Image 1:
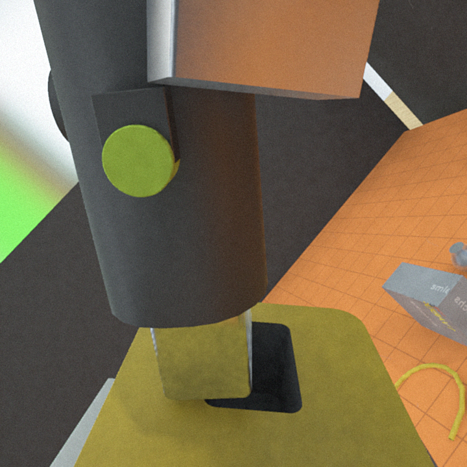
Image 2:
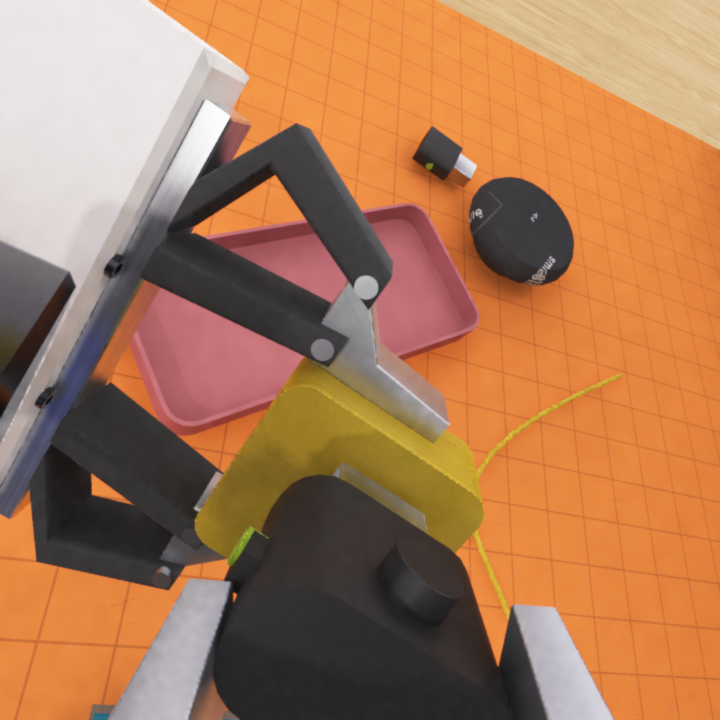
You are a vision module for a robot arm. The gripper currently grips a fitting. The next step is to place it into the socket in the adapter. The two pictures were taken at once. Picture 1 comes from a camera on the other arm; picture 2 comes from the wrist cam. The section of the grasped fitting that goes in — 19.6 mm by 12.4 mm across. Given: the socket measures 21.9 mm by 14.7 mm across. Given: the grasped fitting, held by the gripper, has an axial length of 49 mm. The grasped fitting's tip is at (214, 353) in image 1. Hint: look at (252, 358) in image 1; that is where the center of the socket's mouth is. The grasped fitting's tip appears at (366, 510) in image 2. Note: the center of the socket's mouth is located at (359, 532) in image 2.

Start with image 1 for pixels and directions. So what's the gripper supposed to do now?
Tilt the fitting's back end 9° to the right, pivoting on its tip. Move the fitting 6.4 mm to the right and 2.4 mm further from the camera. Then guide it straight in.
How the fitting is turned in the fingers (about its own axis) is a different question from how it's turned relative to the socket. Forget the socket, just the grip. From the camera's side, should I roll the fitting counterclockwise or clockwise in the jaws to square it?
counterclockwise
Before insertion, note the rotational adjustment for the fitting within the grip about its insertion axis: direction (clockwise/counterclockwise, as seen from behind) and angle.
Counterclockwise, 30°
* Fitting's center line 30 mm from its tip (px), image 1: (188, 171)
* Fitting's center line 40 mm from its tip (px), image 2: (367, 650)
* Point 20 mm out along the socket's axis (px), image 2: (348, 602)
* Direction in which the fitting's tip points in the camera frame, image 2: [0.01, -0.18, 0.98]
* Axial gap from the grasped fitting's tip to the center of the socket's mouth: 2.2 mm
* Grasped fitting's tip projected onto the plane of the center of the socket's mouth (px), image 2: (367, 504)
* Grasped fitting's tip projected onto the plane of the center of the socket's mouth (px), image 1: (213, 364)
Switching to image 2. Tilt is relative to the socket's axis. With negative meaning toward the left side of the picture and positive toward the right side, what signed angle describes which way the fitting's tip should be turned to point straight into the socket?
+4°
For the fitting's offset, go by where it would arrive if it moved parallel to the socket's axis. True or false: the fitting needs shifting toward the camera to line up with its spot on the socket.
False
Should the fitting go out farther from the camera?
Yes
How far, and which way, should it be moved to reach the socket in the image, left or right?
0.9 mm left
